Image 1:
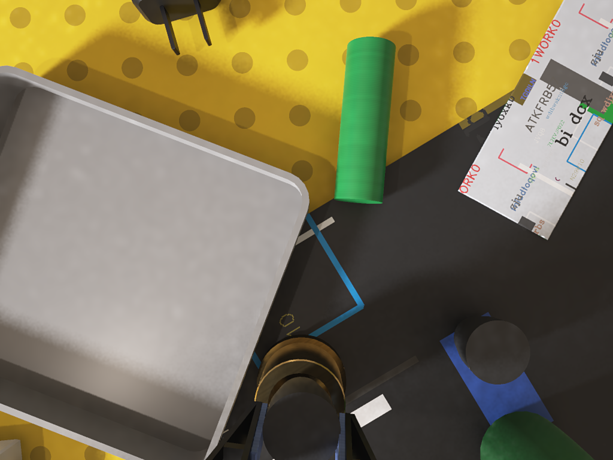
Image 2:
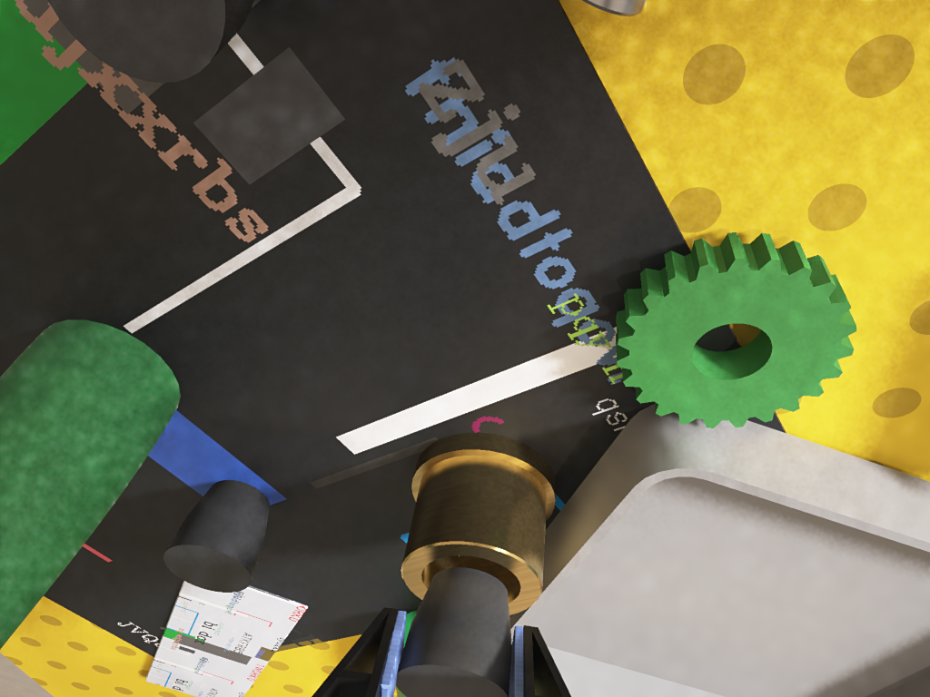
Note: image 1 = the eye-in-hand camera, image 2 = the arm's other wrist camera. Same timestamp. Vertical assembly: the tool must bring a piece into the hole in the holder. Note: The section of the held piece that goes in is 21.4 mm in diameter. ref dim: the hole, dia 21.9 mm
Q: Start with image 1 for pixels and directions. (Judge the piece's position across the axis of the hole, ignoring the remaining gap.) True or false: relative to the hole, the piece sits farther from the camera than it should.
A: False

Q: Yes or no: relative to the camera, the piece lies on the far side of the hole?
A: No

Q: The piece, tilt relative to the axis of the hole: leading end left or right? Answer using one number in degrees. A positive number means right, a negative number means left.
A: -2

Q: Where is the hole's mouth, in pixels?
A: (299, 405)

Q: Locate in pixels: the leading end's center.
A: (300, 401)

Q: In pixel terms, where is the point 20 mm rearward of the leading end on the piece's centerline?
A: (301, 428)

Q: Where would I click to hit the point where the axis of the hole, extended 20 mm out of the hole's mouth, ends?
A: (298, 431)

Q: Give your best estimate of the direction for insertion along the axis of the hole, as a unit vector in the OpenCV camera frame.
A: [0.01, -0.01, 1.00]

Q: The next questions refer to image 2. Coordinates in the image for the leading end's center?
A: (469, 588)

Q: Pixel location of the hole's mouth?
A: (470, 583)

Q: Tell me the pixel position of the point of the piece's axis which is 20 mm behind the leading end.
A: (452, 680)

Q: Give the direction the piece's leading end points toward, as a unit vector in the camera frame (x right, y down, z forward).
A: [0.17, -0.66, 0.73]

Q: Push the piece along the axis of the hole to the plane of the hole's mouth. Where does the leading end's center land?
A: (469, 586)

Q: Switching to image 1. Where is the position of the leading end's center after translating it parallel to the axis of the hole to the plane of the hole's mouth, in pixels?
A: (300, 401)

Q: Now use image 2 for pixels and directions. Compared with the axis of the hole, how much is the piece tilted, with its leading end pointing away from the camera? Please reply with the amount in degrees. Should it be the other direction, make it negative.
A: 0

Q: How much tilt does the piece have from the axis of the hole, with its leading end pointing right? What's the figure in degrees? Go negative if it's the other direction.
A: +2

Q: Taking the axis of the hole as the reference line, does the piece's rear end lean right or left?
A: left
